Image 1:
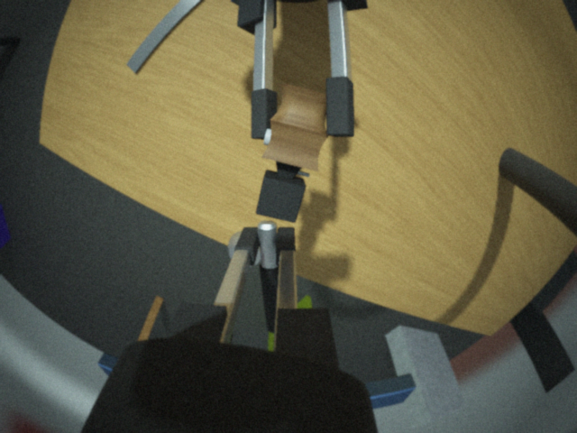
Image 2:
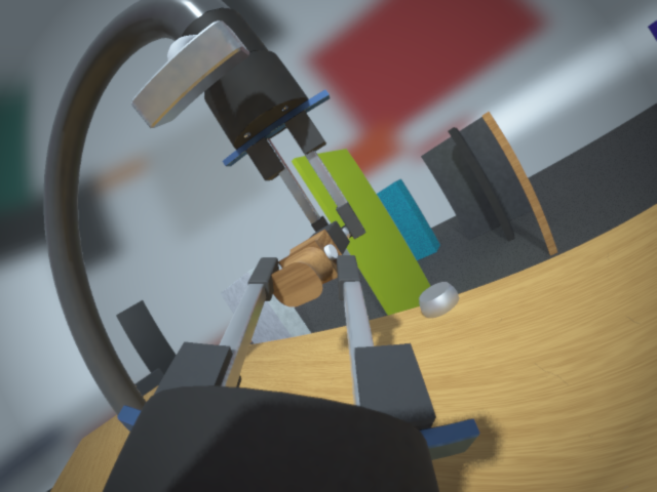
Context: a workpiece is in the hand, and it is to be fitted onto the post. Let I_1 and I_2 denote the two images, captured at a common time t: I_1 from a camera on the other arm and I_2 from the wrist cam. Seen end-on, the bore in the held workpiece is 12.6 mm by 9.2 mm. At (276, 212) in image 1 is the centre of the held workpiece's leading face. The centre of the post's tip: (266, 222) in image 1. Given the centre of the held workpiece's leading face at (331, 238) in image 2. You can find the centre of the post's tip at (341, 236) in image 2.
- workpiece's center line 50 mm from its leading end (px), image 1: (298, 126)
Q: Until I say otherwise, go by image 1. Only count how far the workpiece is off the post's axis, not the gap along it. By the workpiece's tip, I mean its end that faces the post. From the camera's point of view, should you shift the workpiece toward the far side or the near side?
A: The far side
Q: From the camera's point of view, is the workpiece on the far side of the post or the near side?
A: The near side
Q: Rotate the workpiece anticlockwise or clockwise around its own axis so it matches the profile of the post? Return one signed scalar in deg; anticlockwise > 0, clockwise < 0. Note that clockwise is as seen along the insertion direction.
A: 0
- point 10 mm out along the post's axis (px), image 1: (266, 208)
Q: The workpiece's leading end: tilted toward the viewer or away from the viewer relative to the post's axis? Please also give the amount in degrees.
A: toward, 7°
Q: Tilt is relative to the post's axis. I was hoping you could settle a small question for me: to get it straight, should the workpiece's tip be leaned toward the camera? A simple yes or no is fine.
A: No
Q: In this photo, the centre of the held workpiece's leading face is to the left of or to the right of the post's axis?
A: right
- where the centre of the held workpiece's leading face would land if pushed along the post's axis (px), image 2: (332, 236)
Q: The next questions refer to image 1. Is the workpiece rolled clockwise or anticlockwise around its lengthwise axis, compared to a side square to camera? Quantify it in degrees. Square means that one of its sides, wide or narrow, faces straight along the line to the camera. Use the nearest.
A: anticlockwise, 4°
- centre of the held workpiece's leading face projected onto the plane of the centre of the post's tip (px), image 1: (276, 225)
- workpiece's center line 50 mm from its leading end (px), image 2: (306, 269)
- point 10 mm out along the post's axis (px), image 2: (340, 238)
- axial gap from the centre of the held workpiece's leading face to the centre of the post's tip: 9 mm
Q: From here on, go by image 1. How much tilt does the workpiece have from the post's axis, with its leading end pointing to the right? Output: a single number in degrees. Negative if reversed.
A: -15
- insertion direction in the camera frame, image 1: [0.00, 0.85, 0.52]
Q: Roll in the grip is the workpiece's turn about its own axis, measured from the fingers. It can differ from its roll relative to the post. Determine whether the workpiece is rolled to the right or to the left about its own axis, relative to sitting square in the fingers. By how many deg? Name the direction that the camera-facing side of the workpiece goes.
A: right, 33°
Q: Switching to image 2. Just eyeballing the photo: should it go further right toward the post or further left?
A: It should go further right.
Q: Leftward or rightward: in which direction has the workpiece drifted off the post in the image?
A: Leftward
